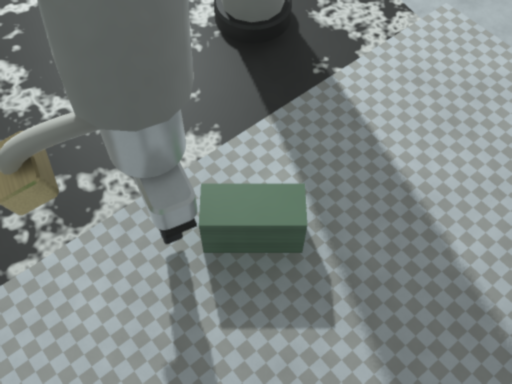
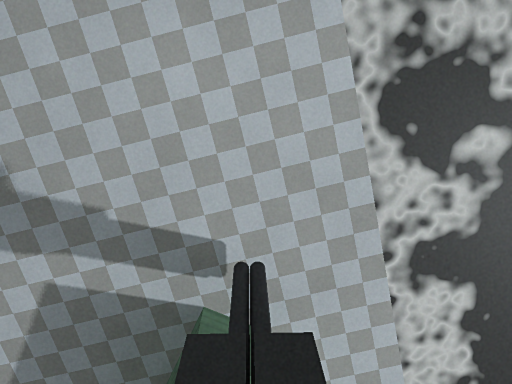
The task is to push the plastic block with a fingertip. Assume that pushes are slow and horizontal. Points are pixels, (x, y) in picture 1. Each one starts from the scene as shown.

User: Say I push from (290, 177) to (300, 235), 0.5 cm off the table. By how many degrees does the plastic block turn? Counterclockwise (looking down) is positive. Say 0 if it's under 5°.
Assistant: -39

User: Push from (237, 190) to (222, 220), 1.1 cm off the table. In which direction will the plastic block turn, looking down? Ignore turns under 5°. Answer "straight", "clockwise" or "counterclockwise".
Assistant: counterclockwise

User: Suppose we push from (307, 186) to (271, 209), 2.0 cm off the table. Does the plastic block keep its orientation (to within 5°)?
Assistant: No.
